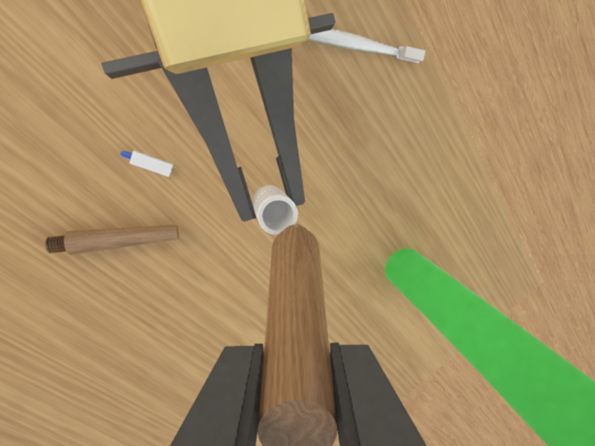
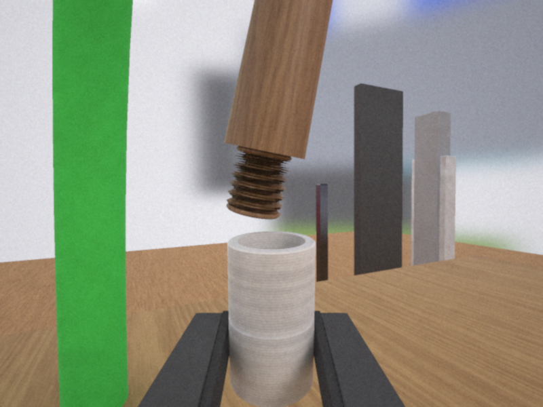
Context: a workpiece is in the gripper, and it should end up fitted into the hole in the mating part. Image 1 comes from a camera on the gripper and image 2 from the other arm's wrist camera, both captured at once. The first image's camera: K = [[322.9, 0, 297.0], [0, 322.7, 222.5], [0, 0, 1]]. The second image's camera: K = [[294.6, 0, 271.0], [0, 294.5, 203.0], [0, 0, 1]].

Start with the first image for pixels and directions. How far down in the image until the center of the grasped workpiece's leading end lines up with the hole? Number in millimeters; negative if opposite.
-11.4

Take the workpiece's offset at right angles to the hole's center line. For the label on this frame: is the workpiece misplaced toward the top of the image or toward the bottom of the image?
Bottom

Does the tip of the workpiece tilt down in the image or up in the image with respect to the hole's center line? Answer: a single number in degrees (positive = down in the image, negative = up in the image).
0

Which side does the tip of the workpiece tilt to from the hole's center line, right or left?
right

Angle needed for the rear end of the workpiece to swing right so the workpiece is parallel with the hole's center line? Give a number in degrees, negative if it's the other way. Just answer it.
12
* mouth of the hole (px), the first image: (278, 215)
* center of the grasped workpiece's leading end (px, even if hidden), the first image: (295, 238)
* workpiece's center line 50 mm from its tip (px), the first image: (296, 280)
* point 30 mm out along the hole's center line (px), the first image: (288, 232)
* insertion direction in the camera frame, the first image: [-0.21, -0.26, 0.94]
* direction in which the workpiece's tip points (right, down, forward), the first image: [-0.01, -0.27, 0.96]
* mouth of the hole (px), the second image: (271, 240)
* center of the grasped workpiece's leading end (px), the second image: (252, 211)
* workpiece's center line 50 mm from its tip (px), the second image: (289, 24)
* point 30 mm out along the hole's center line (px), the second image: (271, 112)
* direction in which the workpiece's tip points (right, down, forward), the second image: [-0.20, 0.97, 0.16]
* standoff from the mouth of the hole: 5.0 mm
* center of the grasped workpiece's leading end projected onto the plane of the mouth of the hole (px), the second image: (252, 229)
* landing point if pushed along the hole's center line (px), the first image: (293, 235)

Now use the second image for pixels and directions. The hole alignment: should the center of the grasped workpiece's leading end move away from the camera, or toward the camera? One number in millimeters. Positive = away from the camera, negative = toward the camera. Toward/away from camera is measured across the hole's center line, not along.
-13.2

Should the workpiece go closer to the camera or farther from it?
Closer

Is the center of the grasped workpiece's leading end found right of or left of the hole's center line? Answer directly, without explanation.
left

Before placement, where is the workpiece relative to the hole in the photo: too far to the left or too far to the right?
It's too far to the left.
